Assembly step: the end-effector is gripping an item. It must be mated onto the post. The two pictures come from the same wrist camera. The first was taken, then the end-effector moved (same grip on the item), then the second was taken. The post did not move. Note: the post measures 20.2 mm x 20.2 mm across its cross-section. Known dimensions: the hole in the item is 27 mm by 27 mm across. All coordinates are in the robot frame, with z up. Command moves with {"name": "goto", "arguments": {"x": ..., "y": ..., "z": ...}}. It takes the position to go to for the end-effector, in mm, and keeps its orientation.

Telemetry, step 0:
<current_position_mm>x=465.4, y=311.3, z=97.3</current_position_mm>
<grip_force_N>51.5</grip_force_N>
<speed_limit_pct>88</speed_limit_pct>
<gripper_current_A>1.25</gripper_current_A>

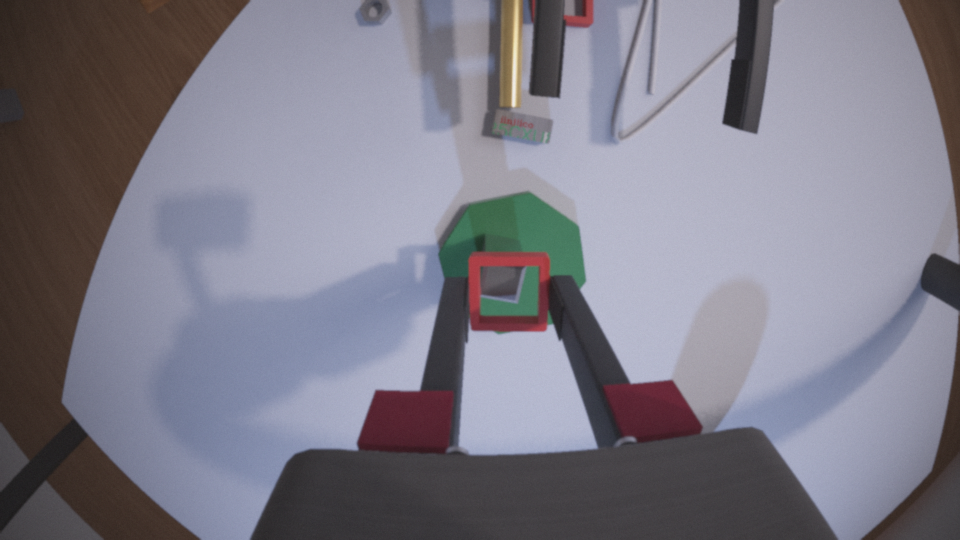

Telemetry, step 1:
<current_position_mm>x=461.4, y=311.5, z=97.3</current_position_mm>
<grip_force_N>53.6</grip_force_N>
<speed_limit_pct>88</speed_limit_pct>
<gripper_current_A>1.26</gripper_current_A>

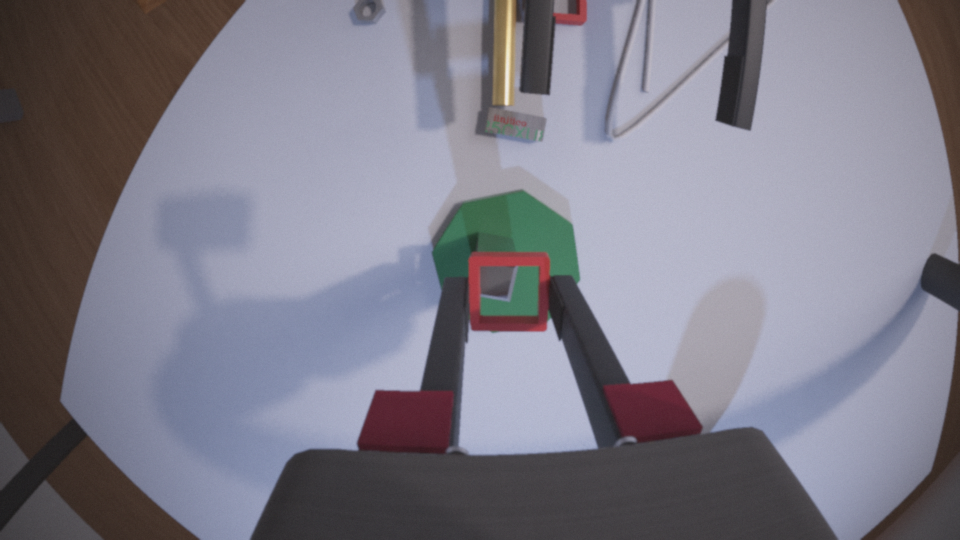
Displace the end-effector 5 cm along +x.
{"name": "goto", "arguments": {"x": 511.4, "y": 311.5, "z": 97.3}}

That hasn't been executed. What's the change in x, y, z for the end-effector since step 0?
x=-4.0, y=0.2, z=0.0
